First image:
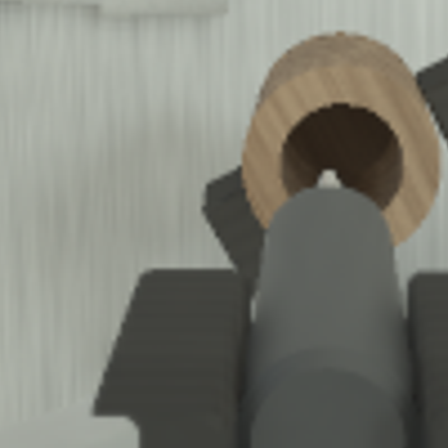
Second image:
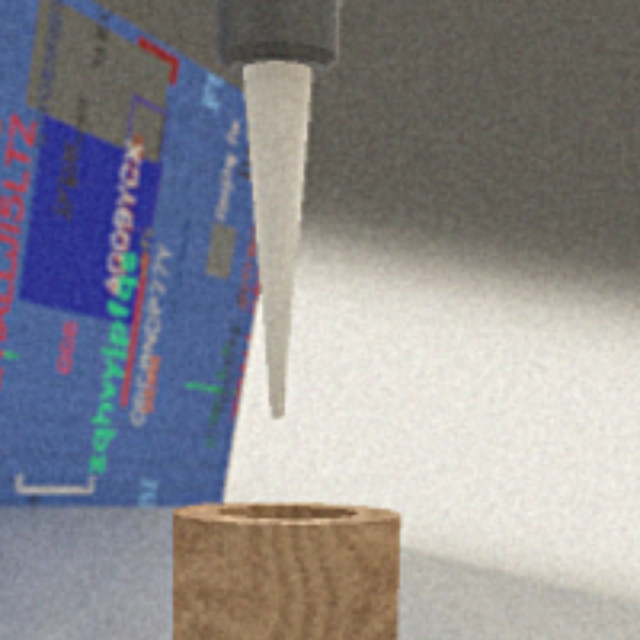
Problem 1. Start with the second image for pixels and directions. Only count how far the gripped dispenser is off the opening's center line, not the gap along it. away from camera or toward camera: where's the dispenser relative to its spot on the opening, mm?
away from camera, 1.1 mm
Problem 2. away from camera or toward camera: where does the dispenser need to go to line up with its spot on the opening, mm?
toward camera, 1.1 mm
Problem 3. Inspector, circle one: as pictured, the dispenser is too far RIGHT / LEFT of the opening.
Left
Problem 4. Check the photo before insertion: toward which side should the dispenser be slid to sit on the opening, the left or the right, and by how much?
The right, 1.0 mm
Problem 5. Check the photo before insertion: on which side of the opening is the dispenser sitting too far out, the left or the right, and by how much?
The left, 1.0 mm
